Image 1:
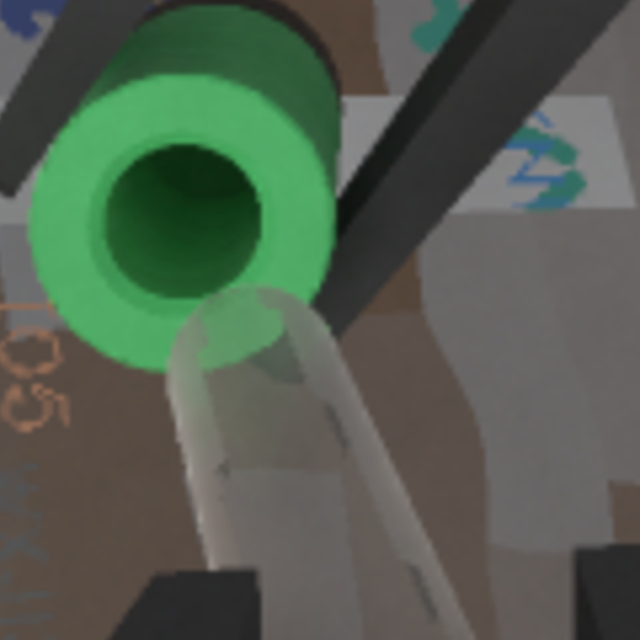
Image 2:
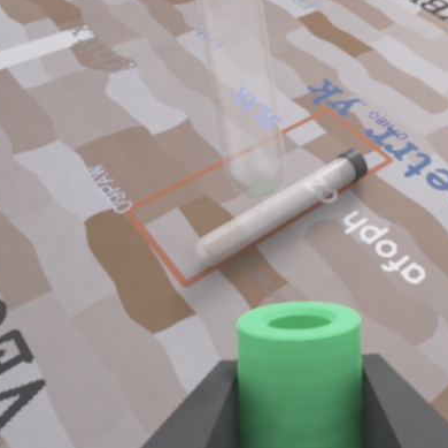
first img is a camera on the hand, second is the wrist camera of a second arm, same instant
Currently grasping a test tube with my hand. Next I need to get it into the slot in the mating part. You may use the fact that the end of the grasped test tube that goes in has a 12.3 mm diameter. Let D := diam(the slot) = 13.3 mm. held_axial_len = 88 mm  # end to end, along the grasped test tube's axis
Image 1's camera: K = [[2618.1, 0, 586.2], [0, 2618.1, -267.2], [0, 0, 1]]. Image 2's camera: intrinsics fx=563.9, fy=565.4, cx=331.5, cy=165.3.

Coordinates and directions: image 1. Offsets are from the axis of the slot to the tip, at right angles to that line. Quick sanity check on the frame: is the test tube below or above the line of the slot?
Below
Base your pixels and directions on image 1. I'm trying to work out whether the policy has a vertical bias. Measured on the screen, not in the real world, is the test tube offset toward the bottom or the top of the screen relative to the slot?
Bottom
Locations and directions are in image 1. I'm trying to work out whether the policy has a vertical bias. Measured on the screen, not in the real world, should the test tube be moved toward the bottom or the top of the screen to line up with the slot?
Top
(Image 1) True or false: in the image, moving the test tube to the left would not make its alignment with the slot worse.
True
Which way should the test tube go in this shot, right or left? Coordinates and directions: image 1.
It should go left.
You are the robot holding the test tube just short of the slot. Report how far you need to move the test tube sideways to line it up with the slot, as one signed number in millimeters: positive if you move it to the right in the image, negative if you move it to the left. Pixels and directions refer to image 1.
-6 mm
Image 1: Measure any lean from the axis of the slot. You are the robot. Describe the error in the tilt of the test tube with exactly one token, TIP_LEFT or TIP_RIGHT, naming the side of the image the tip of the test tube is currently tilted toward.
TIP_LEFT
